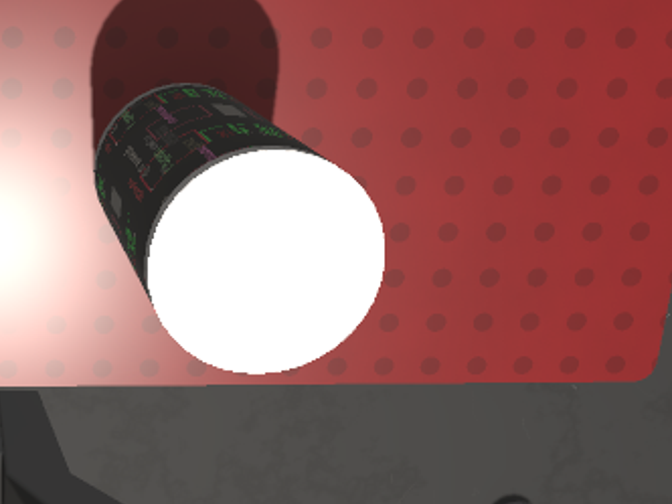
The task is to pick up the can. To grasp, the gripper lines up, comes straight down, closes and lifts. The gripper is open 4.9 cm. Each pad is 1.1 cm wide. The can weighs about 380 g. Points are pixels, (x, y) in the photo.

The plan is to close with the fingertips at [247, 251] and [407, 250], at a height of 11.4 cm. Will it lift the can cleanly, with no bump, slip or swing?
No
